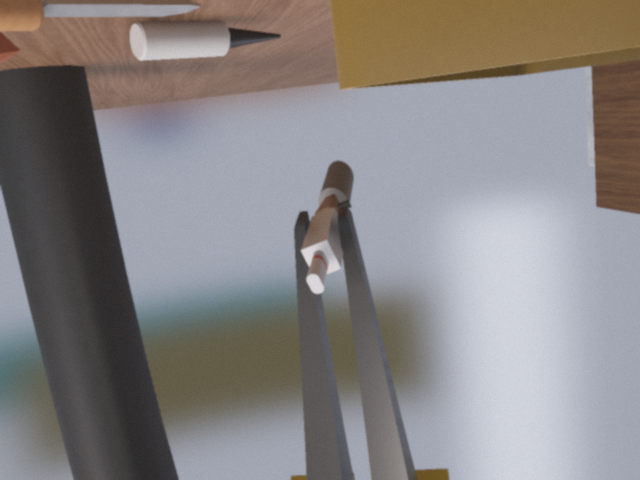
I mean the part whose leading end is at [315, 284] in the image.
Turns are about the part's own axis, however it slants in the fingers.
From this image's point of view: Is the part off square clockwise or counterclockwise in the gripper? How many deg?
Counterclockwise, 17°
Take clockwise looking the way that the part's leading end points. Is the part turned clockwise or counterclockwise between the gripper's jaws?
Clockwise
